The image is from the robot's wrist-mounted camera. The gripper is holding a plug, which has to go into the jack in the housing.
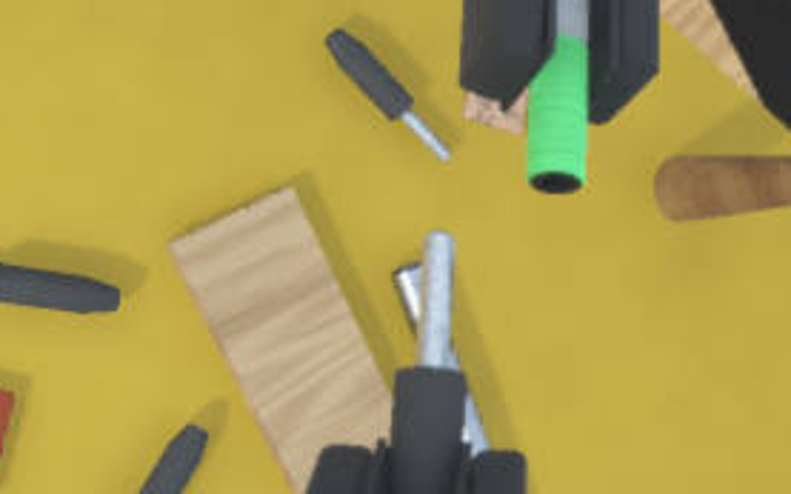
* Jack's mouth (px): (555, 183)
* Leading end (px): (439, 234)
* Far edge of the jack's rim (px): (554, 190)
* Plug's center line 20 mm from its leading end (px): (429, 392)
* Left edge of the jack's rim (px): (538, 182)
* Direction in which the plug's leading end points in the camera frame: [0.01, -0.96, 0.29]
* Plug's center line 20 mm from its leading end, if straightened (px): (430, 392)
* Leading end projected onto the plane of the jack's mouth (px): (443, 173)
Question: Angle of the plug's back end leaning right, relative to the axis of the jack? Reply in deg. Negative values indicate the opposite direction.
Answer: 0
